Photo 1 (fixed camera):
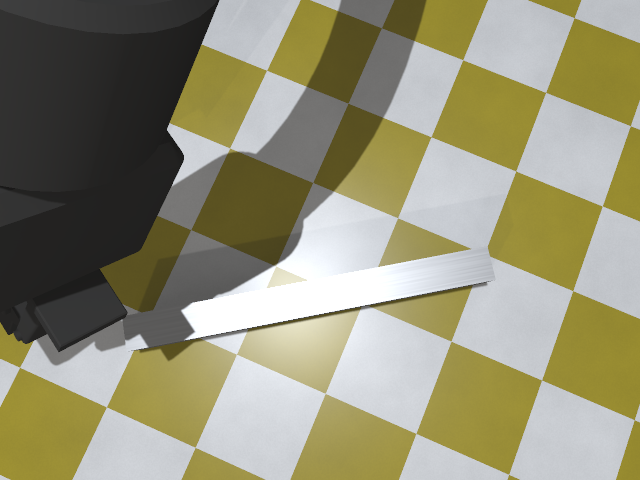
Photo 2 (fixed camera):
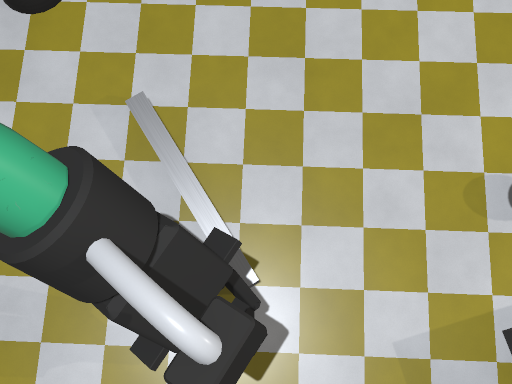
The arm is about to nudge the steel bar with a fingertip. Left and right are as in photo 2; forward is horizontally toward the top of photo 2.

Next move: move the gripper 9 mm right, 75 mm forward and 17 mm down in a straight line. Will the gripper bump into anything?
No.
